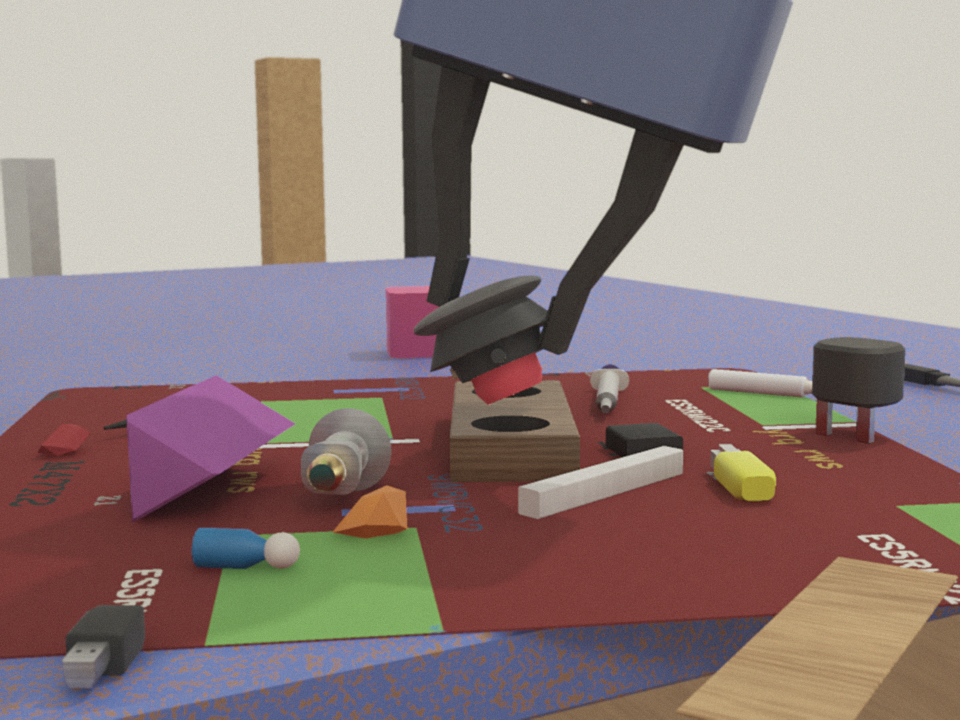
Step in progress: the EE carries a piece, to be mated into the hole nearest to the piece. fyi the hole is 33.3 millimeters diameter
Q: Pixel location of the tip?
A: [514, 393]

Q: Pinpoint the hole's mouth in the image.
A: [510, 423]

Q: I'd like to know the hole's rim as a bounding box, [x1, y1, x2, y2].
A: [471, 415, 549, 432]

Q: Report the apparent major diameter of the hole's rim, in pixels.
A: 79 px

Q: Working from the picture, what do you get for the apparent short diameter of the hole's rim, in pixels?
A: 17 px

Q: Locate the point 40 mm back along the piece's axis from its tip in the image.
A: [477, 305]

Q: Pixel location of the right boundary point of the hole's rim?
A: [550, 423]

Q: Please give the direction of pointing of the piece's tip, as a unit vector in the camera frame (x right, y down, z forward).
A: [0.39, 0.92, -0.04]

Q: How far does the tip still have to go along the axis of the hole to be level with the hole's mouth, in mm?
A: 13.3 mm

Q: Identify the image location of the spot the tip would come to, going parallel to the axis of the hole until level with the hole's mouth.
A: [514, 424]

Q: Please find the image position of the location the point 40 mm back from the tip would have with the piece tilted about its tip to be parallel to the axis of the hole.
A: [514, 297]

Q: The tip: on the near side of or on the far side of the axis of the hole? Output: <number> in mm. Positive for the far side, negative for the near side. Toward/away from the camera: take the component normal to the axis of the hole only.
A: -3.0

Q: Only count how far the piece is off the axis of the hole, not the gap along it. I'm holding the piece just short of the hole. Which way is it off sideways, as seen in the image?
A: Right.

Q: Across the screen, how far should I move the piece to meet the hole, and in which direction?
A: 1.8 mm to the left

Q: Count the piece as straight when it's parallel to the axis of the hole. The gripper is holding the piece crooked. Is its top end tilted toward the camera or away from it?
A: away

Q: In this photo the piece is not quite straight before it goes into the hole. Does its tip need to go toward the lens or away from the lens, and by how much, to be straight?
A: Away from the lens, 11°

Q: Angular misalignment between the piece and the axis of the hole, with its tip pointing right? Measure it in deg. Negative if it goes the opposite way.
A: +23

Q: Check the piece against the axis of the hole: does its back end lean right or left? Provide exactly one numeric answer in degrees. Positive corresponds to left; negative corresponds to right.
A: +23
